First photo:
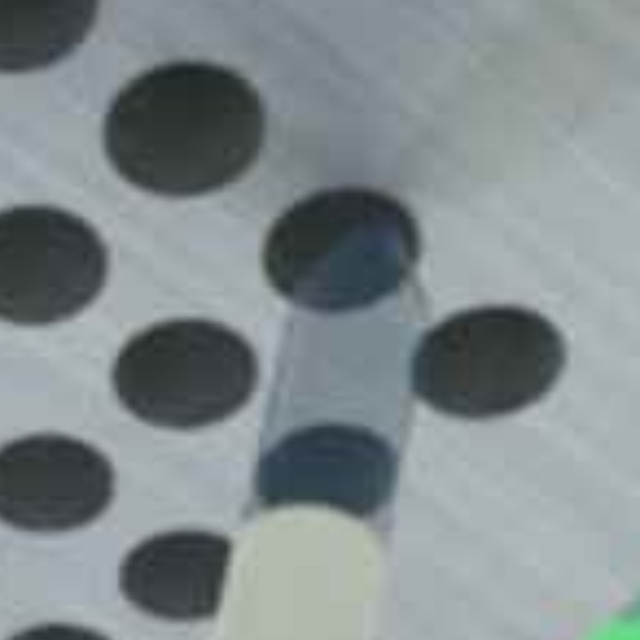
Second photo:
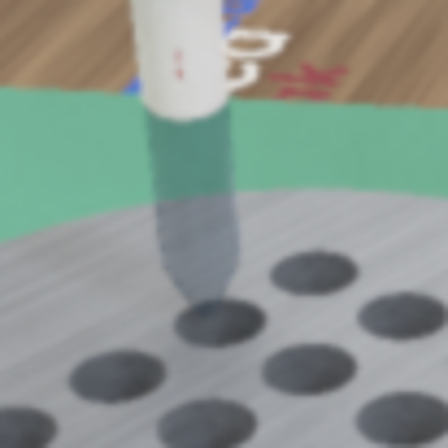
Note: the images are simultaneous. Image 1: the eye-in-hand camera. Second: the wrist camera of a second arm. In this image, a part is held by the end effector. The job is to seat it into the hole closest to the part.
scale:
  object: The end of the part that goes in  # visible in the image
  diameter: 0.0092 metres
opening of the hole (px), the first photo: (341,251)
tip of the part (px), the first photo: (375,231)
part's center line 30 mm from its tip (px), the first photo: (311,544)
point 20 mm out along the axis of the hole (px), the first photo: (347,448)
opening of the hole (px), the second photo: (220,322)
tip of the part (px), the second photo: (205,310)
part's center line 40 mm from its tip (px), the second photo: (179,27)
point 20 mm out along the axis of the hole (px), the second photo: (207,173)
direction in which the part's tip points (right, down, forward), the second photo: [-0.04, 0.78, 0.62]
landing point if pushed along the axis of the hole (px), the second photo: (205,313)
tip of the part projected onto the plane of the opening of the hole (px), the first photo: (375,228)
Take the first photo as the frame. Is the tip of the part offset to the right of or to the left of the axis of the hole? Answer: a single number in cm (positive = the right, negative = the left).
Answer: +0.24
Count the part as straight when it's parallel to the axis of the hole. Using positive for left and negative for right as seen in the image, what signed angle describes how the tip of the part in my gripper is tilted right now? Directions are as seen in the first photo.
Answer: -9°
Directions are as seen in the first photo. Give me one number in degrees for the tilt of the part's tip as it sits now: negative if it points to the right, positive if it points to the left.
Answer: -9°
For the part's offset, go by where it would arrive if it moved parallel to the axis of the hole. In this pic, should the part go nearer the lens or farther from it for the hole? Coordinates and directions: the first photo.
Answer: Farther
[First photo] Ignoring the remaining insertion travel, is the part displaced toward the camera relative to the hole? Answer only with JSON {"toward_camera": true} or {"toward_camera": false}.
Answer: {"toward_camera": true}
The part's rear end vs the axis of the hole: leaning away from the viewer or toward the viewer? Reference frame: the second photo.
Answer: toward
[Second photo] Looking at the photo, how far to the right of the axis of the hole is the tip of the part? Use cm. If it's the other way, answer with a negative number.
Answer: -0.16
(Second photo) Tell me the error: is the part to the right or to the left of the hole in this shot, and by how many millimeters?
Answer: To the left, 1.6 millimeters
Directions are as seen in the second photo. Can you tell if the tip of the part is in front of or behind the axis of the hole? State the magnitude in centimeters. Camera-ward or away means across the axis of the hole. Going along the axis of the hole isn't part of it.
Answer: behind, 0.24 cm
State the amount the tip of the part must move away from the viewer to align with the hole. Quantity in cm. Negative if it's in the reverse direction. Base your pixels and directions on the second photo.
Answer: -0.24
